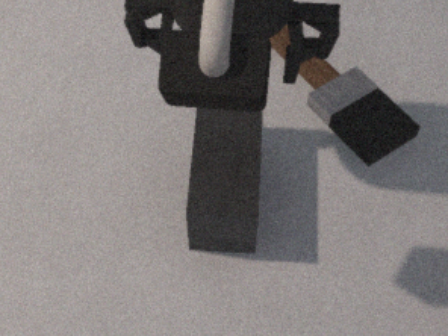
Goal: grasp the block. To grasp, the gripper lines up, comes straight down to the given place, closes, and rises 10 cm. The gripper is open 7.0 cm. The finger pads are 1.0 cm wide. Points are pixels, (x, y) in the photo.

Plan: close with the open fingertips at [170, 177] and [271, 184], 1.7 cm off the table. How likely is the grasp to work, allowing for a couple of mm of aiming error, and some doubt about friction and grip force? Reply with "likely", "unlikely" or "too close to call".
likely
